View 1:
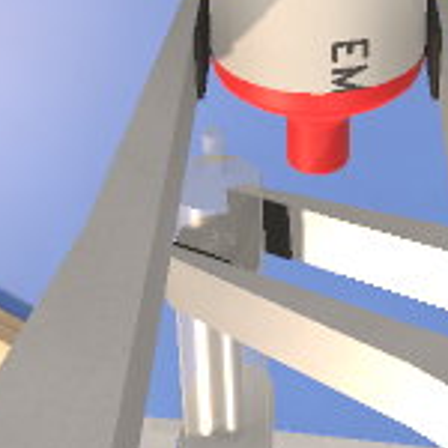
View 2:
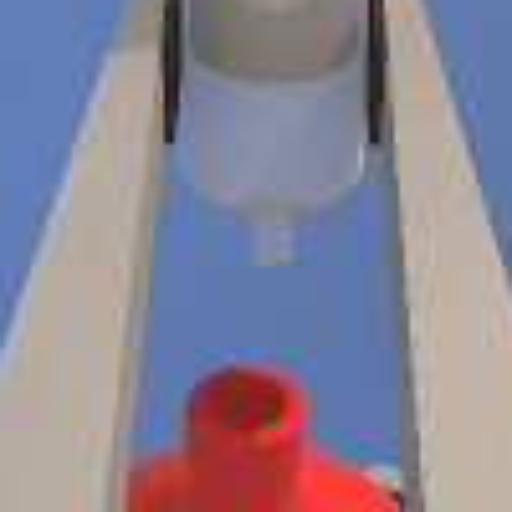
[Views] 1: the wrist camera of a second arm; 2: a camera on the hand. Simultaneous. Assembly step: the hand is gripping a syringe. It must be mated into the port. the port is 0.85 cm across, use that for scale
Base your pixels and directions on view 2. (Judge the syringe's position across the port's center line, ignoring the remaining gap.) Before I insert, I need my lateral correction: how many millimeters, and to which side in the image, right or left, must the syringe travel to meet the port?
2.0 mm, left

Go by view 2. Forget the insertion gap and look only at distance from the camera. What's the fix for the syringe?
Move it toward the camera.

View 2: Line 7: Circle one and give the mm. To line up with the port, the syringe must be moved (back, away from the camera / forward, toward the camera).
Forward, toward the camera, 24.2 mm

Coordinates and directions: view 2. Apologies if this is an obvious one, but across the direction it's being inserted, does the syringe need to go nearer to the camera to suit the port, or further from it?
nearer
